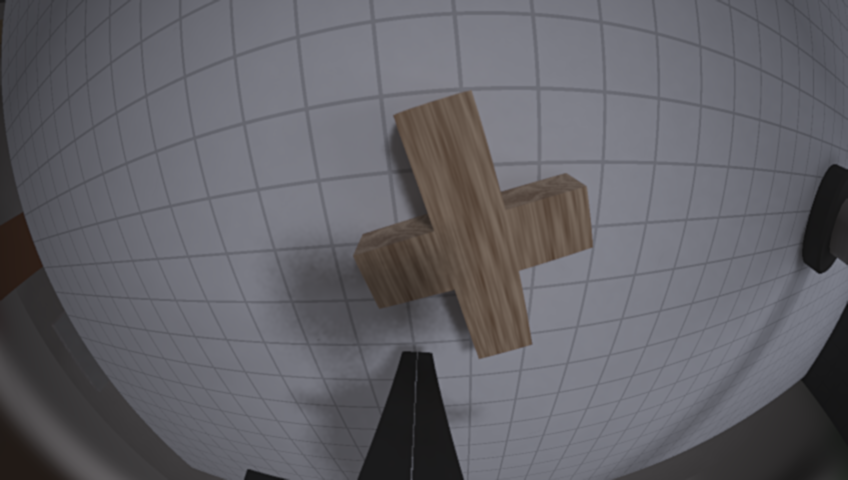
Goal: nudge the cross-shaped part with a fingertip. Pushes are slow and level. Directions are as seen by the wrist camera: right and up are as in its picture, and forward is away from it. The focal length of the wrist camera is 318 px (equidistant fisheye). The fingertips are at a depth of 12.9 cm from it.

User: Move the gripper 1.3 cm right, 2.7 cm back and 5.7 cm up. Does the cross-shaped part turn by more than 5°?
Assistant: Yes

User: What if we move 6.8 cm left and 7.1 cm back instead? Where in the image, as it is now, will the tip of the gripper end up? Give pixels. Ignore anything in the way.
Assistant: (165, 416)

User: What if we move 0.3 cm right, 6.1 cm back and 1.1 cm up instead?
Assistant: (422, 401)

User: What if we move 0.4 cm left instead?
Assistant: (407, 354)
